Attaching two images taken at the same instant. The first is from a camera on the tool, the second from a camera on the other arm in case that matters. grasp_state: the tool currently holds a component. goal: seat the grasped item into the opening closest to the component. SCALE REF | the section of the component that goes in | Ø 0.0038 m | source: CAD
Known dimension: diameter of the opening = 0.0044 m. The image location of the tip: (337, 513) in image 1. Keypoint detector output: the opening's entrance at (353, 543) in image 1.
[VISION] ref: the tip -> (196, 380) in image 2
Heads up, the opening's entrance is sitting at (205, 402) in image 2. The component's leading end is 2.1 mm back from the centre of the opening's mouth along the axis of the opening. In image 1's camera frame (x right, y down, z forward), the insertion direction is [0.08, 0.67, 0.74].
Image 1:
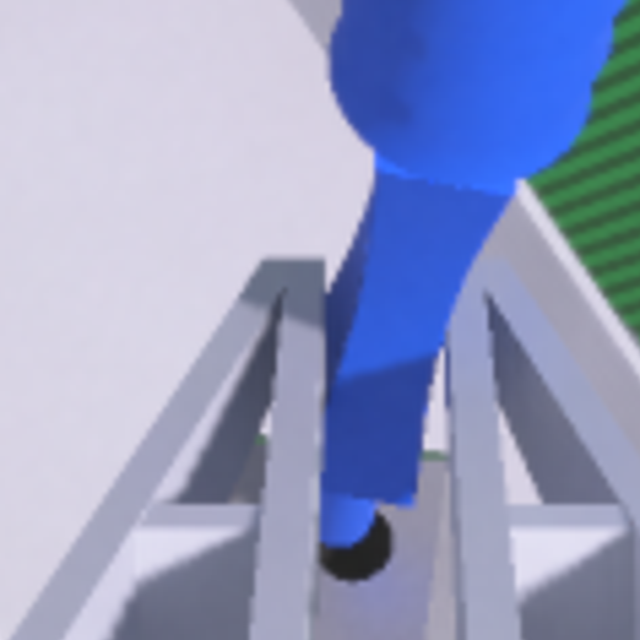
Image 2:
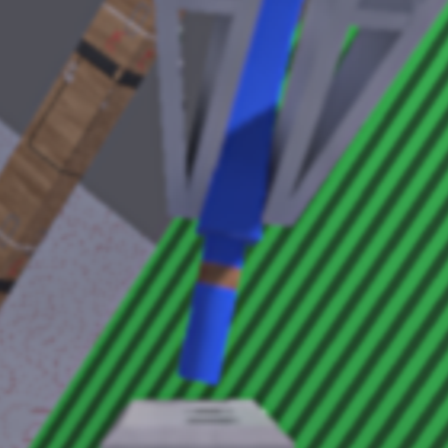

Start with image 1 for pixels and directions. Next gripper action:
Tilt the component's rear end 11.4° left and 3.2° to the far side, pivoting on its tip. Shift the component 1 mm right and 1 mm to the near side. Then slide it straight in.

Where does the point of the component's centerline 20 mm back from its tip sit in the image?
(387, 332)

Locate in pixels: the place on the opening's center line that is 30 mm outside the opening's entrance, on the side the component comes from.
(300, 250)

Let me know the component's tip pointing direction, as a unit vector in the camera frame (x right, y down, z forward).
[-0.12, 0.65, 0.75]

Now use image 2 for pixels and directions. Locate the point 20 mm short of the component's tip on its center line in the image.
(240, 169)

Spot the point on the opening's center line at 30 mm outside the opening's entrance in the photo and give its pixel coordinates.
(204, 79)

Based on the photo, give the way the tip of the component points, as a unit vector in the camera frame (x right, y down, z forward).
[-0.20, 0.98, -0.07]

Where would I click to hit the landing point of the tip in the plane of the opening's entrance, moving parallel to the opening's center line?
(197, 402)

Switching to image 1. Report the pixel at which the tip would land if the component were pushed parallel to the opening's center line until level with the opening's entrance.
(340, 530)

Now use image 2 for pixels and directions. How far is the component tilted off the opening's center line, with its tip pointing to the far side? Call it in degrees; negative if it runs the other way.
-0.7
